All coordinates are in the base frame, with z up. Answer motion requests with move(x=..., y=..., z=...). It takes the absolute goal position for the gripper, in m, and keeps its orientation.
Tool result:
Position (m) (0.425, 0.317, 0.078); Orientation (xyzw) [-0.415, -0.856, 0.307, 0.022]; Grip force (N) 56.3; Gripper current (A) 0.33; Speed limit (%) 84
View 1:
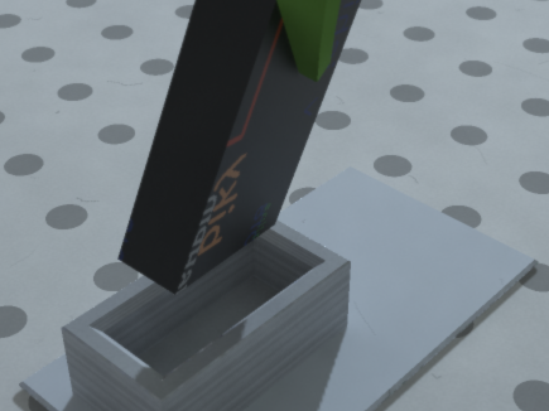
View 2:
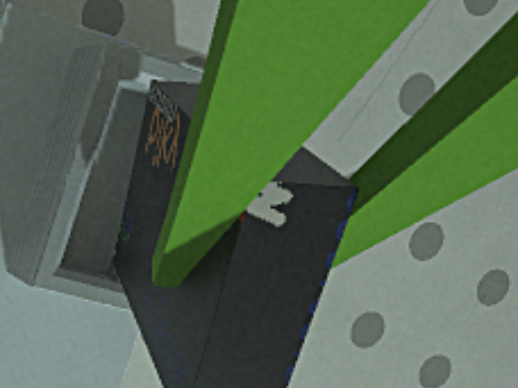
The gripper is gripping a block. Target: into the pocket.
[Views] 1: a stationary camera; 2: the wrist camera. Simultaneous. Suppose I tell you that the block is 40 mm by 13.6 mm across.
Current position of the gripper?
(0.425, 0.317, 0.078)

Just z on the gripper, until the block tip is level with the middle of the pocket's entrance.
move(x=0.425, y=0.317, z=0.062)

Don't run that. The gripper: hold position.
move(x=0.425, y=0.317, z=0.078)
